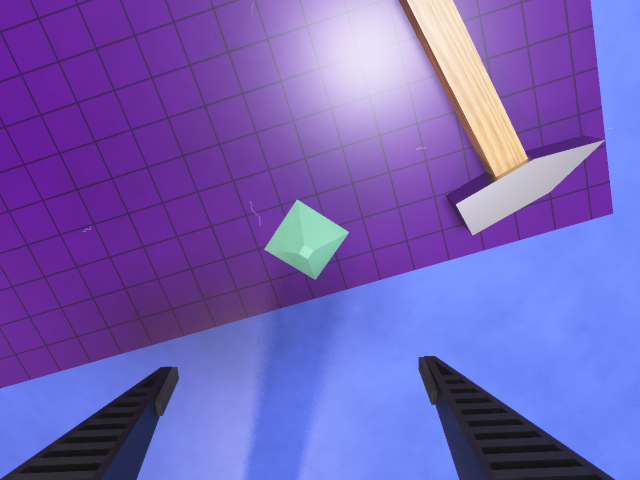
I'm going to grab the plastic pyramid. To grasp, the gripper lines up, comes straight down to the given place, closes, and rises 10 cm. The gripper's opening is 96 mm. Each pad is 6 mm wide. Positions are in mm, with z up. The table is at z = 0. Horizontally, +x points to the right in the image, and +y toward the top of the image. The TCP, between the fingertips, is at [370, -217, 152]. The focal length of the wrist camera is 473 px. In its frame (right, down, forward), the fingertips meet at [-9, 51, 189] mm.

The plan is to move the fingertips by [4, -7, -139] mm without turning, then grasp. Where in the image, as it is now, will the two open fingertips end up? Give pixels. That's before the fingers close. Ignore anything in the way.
[240, 260] and [380, 255]

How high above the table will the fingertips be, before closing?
13 mm

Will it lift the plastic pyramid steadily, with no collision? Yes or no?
No

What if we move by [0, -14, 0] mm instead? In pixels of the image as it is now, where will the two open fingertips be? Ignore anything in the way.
[181, 401] and [415, 391]

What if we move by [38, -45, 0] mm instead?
[276, 460] and [498, 450]

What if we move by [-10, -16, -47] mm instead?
[185, 344] and [375, 336]

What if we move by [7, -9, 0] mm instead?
[197, 391] and [433, 381]
